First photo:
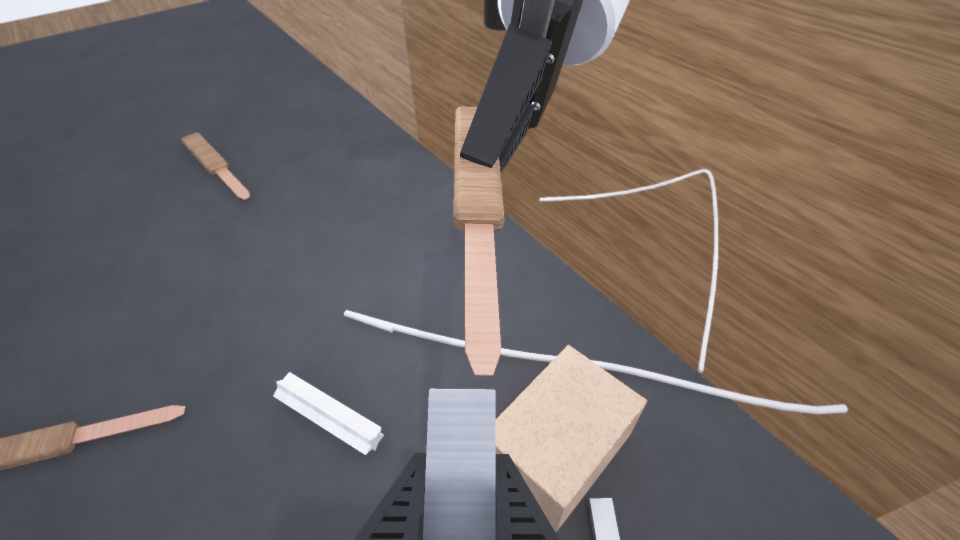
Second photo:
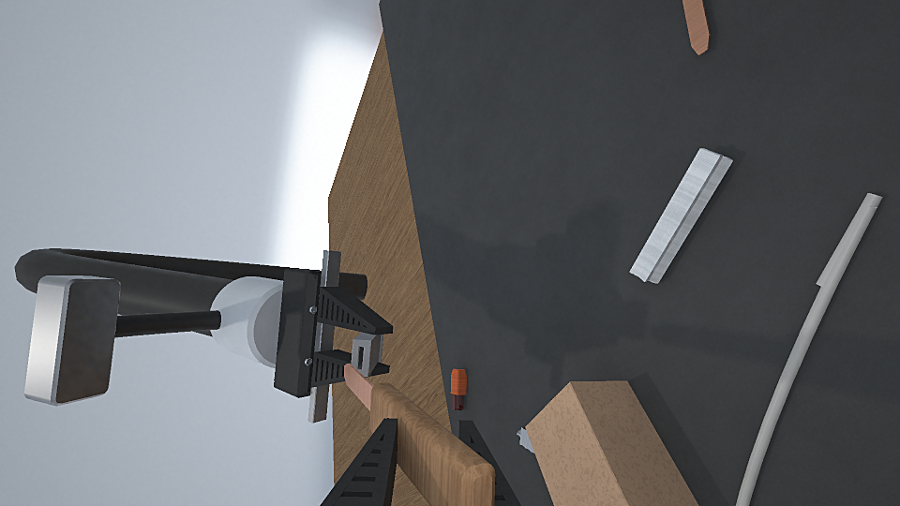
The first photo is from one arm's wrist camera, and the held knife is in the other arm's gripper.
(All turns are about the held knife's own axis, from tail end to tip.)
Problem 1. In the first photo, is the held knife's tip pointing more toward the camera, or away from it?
toward
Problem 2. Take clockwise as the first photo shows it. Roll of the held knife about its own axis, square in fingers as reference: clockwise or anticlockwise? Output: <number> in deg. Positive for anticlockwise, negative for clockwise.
0
